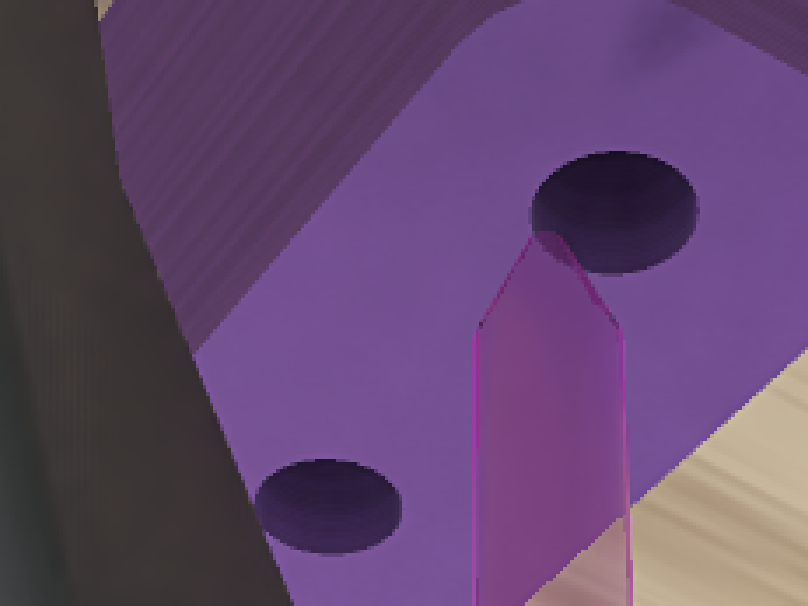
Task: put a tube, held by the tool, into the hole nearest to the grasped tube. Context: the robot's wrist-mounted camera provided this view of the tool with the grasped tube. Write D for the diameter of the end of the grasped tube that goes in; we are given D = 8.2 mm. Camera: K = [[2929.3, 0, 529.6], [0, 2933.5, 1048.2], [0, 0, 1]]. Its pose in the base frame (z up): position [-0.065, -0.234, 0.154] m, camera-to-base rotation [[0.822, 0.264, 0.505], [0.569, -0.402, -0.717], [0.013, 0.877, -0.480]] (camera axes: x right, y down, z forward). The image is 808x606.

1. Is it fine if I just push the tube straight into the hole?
No. Shift the tube 0.004 m to the right and 0.003 m away from the viewer. Then guide it straight in.
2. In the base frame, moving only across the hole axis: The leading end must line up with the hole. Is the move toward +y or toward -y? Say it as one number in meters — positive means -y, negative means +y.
0.000
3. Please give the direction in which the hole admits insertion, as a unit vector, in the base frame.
[0.00, 0.00, -1.00]
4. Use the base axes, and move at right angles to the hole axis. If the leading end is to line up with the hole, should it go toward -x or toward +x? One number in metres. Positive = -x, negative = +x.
-0.005
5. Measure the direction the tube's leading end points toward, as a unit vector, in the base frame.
[0.00, 0.00, -1.00]
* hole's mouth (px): x=614, y=214
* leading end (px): x=545, y=244
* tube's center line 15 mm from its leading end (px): x=550, y=456
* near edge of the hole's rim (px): x=613, y=151
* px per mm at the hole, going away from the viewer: 12.8
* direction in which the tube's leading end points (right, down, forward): [-0.01, -0.88, 0.48]
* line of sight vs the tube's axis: 46°
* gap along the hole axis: 0.005 m
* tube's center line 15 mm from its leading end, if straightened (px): x=550, y=456
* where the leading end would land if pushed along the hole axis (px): x=544, y=171
